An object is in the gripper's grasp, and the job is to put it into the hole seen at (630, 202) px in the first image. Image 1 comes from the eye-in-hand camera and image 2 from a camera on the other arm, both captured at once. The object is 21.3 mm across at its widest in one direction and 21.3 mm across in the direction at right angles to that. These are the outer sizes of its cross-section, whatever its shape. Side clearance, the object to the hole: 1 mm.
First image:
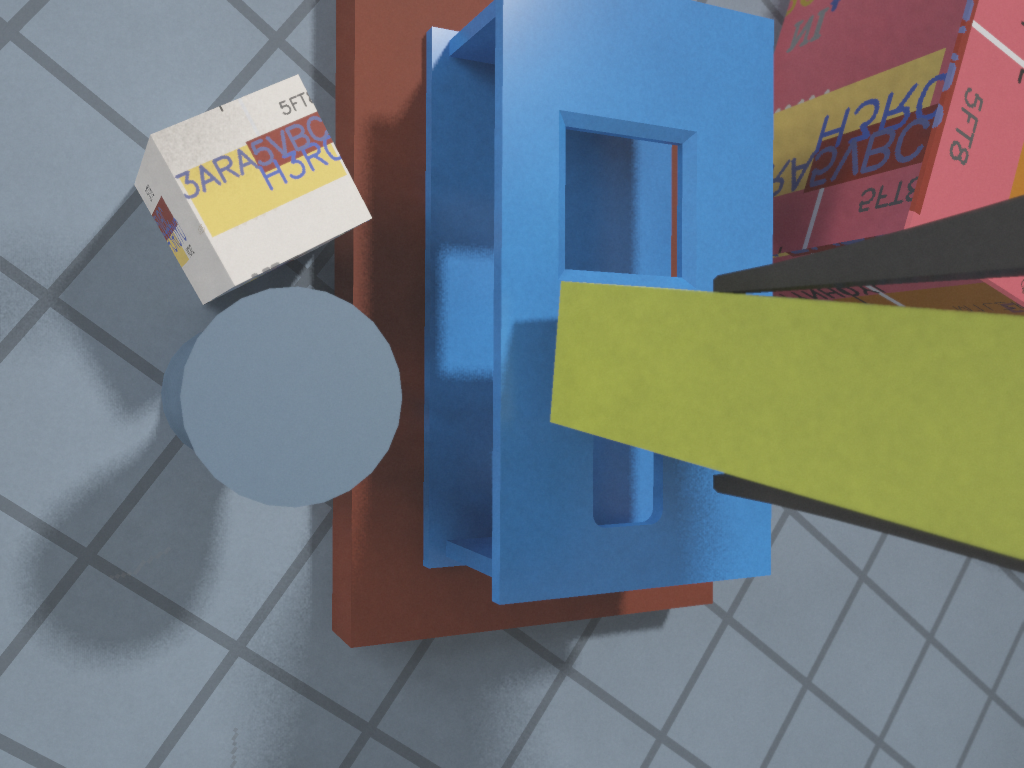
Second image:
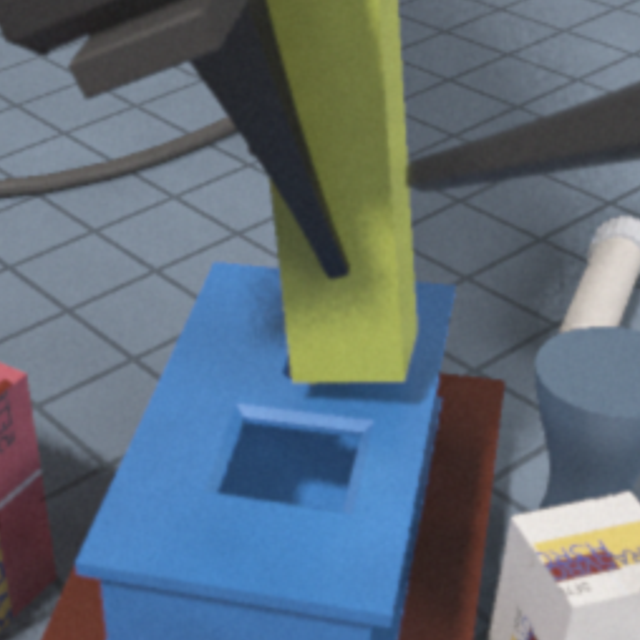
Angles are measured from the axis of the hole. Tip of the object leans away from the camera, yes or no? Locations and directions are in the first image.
No

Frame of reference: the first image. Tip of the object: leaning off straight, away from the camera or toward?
Toward

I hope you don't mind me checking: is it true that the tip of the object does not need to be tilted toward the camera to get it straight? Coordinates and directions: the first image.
Yes

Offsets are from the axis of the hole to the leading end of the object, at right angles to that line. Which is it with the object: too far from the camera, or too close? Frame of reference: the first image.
Too close to the camera, 13.3 mm.

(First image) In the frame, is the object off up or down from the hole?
down

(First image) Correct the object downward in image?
No

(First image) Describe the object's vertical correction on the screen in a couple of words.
Move it up

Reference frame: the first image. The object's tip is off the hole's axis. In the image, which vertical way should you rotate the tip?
Down

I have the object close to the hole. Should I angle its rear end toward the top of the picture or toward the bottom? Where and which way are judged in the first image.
Top

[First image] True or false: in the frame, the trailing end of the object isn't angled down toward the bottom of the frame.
False
